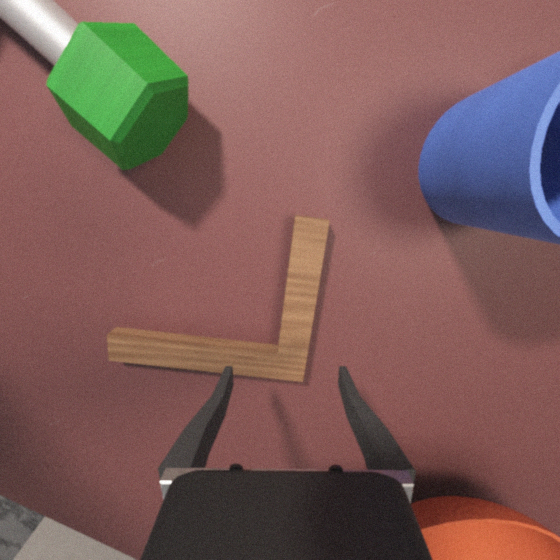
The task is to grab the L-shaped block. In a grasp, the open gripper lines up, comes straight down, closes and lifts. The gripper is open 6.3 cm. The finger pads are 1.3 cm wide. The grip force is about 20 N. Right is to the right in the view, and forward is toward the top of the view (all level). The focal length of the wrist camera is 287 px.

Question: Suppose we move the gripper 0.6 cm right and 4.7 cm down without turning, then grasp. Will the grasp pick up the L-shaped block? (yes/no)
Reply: yes

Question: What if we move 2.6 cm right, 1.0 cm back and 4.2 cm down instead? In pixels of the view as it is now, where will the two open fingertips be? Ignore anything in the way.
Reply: (277, 352) and (362, 352)

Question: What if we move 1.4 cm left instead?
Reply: (210, 375) and (315, 375)

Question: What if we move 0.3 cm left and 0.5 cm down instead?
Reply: (230, 370) and (332, 371)

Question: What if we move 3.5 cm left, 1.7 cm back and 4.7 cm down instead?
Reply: (199, 355) and (280, 356)
